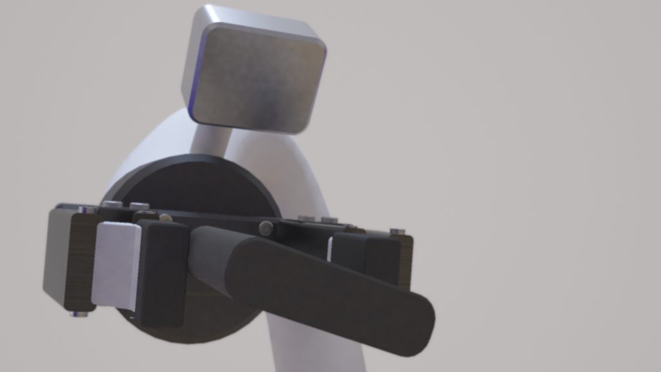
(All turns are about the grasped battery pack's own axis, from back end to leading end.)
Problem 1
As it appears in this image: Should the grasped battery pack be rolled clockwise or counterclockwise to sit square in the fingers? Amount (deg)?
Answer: 16 deg counterclockwise
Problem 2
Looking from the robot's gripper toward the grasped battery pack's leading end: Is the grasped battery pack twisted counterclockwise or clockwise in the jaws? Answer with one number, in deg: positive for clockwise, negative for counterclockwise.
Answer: -16
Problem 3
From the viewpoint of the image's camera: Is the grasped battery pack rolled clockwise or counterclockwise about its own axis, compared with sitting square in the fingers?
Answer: clockwise
